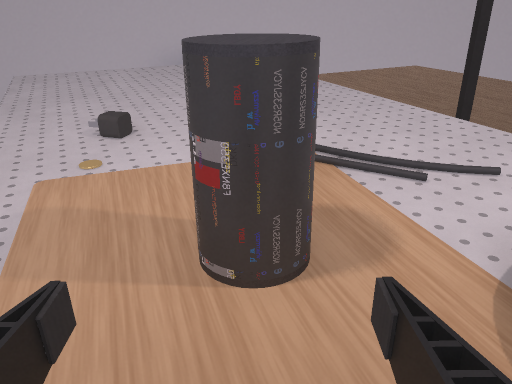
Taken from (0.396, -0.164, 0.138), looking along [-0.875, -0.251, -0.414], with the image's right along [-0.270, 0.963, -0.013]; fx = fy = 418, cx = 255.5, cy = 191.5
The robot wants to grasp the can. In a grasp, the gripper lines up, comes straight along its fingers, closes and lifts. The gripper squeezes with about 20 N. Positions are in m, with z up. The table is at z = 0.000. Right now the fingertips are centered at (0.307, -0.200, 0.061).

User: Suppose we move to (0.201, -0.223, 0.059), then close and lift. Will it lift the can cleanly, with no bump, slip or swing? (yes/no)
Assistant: yes

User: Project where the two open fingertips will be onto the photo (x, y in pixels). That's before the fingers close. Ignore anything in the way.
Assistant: (169, 169) and (332, 166)

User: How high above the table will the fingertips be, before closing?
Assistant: 0.059 m

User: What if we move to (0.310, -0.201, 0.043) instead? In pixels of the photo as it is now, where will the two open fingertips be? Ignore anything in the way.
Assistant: (75, 358) and (363, 354)

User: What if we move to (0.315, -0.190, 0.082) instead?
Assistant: (68, 259) and (423, 254)

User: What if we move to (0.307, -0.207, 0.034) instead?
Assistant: (70, 367) and (342, 363)
